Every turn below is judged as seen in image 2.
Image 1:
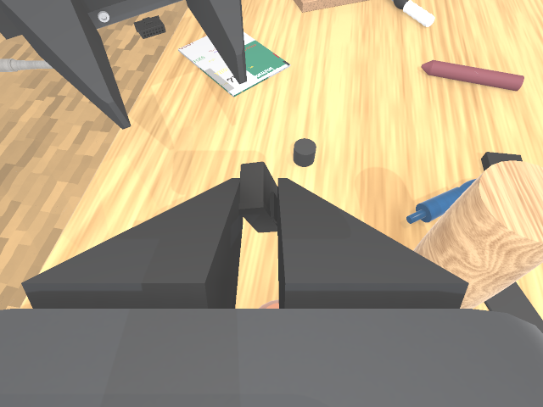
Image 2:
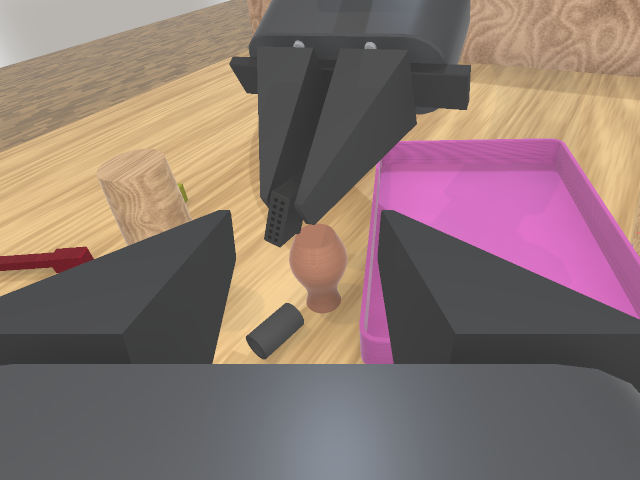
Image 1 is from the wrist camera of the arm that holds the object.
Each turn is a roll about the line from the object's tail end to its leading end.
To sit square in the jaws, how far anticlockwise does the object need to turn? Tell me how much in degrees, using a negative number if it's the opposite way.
+14
